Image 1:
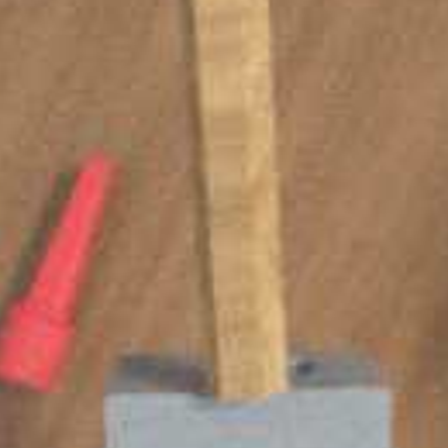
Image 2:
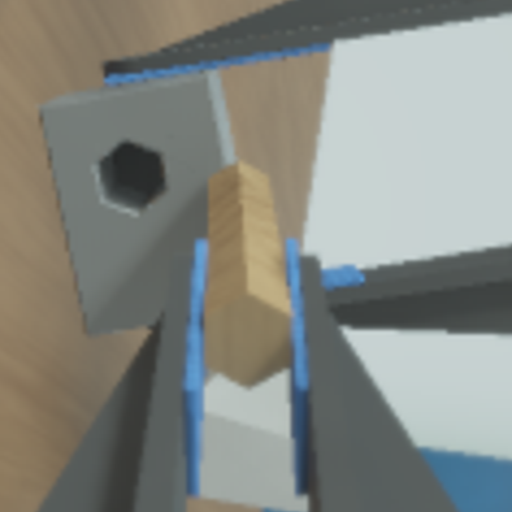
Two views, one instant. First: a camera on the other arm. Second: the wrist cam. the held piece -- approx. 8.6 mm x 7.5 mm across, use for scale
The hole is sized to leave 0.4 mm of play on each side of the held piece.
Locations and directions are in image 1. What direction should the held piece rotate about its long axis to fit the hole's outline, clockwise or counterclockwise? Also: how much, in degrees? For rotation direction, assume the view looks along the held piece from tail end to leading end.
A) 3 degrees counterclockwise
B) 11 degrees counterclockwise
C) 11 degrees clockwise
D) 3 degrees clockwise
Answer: B
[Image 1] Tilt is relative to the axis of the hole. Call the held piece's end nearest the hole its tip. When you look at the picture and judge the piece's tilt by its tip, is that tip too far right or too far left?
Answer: The tip is too far right.
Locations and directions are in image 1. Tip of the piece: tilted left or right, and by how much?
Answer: Right by 3°
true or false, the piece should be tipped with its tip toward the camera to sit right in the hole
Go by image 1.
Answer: true
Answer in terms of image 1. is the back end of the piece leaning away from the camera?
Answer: no
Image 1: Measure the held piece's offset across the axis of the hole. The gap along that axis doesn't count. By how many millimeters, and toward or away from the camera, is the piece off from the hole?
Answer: 13 mm toward the camera.
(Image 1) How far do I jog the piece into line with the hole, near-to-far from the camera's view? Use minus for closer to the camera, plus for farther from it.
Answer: +13 mm
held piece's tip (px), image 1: (246, 389)
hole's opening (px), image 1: (280, 366)
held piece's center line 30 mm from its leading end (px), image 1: (229, 96)
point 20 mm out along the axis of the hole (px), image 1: (279, 192)
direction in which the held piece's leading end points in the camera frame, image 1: [0.07, 0.95, 0.30]
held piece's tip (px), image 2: (238, 193)
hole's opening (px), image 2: (130, 177)
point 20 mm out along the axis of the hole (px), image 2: (111, 201)
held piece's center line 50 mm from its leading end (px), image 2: (245, 292)
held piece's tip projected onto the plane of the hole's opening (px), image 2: (238, 192)
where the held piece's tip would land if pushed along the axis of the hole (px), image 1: (246, 393)
